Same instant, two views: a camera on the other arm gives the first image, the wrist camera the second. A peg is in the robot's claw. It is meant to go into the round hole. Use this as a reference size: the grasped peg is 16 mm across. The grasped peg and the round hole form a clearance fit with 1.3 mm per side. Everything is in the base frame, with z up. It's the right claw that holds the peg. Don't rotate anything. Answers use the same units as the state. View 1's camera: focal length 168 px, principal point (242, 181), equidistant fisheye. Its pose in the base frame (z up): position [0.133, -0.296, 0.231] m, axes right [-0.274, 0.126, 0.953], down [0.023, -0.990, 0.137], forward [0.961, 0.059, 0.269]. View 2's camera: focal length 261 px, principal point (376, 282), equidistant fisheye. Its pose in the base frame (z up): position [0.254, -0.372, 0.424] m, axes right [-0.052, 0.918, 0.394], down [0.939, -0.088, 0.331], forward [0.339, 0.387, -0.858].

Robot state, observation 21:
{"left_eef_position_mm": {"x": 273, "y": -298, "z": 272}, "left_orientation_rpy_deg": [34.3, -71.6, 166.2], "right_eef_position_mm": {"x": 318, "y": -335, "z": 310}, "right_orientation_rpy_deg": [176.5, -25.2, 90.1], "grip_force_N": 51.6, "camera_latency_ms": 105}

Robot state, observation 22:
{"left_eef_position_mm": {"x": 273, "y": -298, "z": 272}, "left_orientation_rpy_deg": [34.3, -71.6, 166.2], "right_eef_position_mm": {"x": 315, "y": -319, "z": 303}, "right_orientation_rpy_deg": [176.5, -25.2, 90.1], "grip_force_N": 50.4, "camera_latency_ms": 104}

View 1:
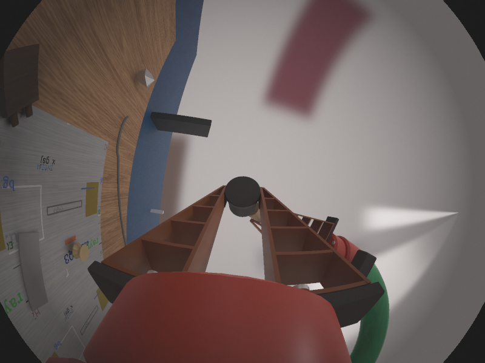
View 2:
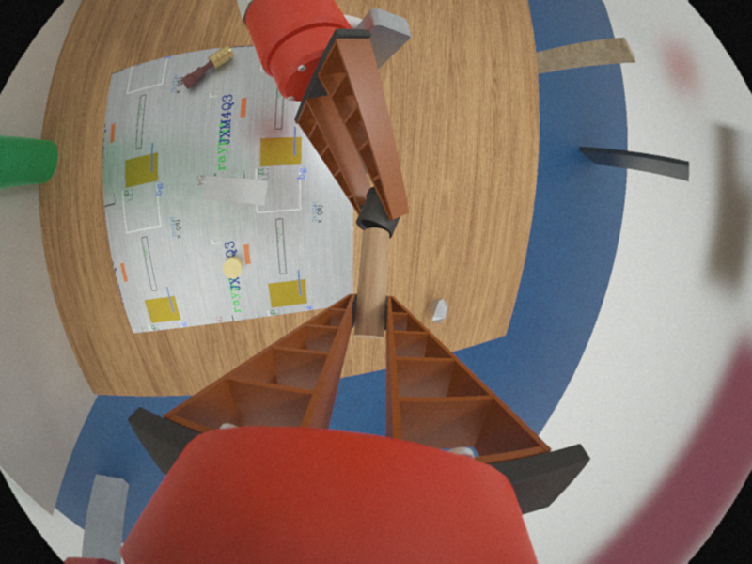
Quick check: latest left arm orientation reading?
[34.3, -71.6, 166.2]
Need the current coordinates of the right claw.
{"x": 315, "y": -319, "z": 303}
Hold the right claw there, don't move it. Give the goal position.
{"x": 315, "y": -319, "z": 303}
